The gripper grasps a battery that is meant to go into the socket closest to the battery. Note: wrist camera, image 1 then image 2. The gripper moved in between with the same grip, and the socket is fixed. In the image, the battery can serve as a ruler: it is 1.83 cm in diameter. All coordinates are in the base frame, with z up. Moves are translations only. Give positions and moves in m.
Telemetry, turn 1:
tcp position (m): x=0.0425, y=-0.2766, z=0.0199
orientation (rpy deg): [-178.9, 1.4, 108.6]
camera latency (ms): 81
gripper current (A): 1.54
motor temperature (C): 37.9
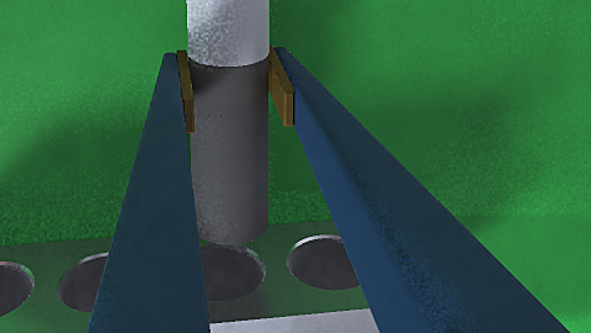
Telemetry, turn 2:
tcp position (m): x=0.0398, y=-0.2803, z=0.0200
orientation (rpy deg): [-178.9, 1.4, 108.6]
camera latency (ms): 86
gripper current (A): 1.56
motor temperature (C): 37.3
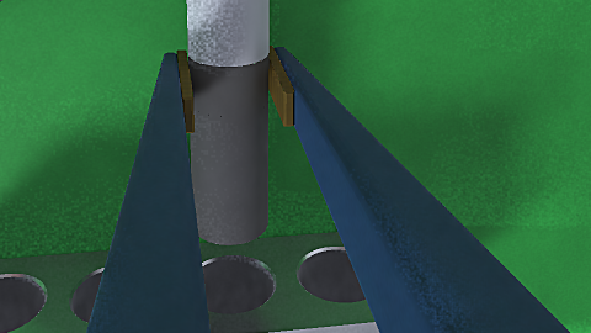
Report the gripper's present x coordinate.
0.0398 m
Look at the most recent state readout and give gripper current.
1.56 A
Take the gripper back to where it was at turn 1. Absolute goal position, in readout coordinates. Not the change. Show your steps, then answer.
Now at x=0.0398, y=-0.2803, z=0.0200
Move by x=0.0027, y=0.0037, z=-0.0001
x: 0.0398 + 0.0027 = 0.0425
y: -0.2803 + 0.0037 = -0.2766
z: 0.0200 - 0.0001 = 0.0199
Answer: x=0.0425, y=-0.2766, z=0.0199
